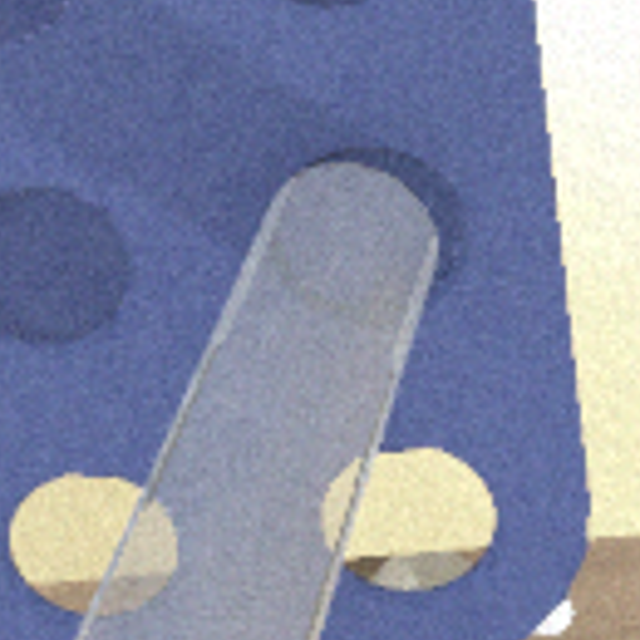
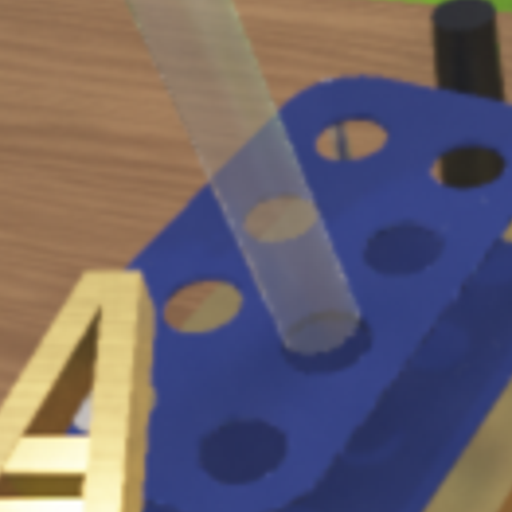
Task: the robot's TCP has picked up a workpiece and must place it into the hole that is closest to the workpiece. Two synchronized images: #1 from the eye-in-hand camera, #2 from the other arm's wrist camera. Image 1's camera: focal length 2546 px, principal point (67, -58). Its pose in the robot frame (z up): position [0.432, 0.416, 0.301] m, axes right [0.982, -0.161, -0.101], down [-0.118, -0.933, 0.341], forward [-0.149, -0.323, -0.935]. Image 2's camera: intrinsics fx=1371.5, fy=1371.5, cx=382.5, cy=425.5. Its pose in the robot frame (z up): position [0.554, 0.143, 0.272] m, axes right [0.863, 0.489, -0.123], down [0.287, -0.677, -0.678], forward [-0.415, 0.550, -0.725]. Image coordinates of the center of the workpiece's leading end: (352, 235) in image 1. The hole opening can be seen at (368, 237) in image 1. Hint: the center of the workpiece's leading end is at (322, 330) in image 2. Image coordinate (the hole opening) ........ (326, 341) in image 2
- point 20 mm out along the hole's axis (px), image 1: (370, 338)
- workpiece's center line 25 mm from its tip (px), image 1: (299, 374)
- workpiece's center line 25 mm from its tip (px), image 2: (281, 234)
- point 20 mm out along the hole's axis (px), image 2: (311, 267)
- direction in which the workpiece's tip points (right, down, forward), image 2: [0.30, 0.70, 0.65]
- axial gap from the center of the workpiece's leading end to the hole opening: 1.6 mm
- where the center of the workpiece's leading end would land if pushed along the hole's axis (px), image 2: (324, 335)
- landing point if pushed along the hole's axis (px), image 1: (352, 227)
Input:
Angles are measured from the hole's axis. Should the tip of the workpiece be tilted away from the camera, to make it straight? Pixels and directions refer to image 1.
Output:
Yes
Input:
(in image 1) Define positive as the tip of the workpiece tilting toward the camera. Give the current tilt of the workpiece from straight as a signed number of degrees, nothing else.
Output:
3
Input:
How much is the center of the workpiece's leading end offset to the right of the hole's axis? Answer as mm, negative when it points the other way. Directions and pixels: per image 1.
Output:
-1.5
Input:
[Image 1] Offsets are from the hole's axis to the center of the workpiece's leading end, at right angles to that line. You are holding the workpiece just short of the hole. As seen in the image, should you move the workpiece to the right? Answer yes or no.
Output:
Yes
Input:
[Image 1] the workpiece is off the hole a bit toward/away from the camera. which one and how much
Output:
toward, 1.0 mm
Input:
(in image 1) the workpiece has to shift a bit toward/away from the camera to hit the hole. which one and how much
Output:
away, 1.0 mm
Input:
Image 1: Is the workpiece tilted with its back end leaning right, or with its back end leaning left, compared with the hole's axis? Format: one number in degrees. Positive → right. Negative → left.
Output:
-11
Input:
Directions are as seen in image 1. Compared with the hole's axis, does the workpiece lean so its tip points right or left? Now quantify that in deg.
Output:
11° right
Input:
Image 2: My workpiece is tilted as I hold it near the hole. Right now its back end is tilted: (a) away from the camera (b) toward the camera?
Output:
a
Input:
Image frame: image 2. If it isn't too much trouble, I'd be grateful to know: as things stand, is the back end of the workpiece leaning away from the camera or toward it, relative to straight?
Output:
Away
